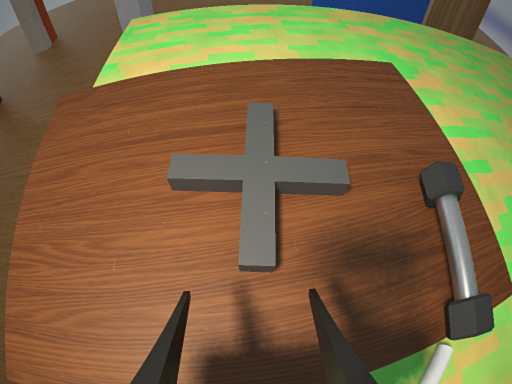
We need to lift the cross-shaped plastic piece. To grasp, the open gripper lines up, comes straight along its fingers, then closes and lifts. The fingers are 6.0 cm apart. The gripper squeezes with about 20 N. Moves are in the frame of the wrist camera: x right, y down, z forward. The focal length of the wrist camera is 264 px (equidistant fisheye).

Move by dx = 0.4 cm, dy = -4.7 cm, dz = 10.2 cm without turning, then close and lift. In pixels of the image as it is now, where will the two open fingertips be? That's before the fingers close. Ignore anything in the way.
[221, 197] and [291, 196]

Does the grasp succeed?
Yes.

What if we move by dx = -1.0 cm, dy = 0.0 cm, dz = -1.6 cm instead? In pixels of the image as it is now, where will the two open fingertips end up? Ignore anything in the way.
[161, 304] and [293, 304]

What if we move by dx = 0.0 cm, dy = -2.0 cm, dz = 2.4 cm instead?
[198, 246] and [302, 245]

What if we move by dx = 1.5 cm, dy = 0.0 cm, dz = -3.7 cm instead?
[205, 331] and [362, 321]
